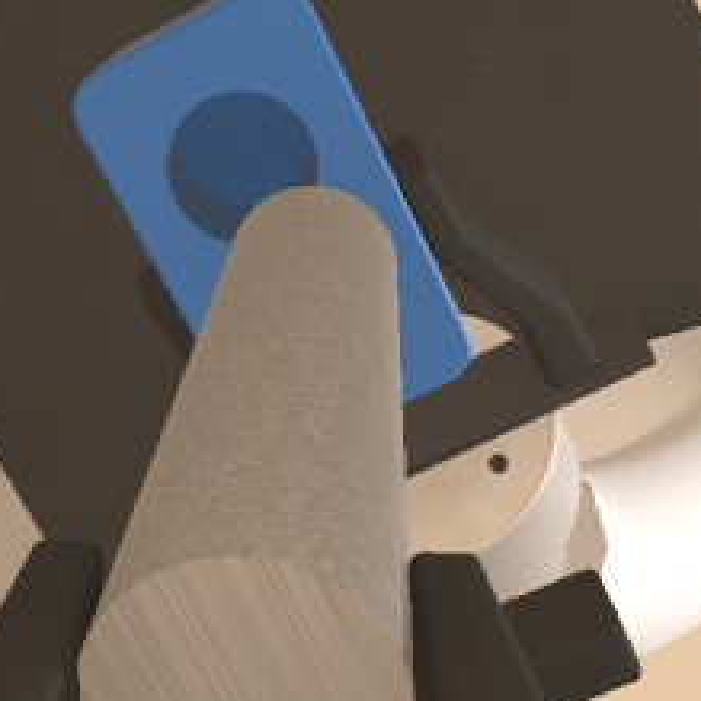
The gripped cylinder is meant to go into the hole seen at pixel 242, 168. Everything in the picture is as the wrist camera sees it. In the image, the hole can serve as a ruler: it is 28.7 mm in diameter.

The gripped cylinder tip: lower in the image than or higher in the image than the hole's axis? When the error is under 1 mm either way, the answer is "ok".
lower

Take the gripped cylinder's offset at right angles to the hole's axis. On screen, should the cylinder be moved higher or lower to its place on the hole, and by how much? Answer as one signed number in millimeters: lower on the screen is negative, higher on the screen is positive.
+11.0 mm

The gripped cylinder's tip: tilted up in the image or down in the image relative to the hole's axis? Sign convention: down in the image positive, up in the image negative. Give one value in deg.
-3

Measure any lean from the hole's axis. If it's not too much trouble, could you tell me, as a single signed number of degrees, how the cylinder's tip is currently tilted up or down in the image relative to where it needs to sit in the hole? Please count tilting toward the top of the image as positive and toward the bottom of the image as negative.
+3°

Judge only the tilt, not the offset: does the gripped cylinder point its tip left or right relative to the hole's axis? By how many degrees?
right, 5 degrees

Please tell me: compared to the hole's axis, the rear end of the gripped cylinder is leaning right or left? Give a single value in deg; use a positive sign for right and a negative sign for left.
-5
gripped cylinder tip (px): (312, 267)
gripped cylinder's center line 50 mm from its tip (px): (294, 381)
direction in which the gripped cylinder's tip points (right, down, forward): [0.08, -0.40, 0.91]
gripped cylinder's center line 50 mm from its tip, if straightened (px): (324, 362)
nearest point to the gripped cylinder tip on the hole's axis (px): (238, 202)
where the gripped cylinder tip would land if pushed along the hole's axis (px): (307, 226)
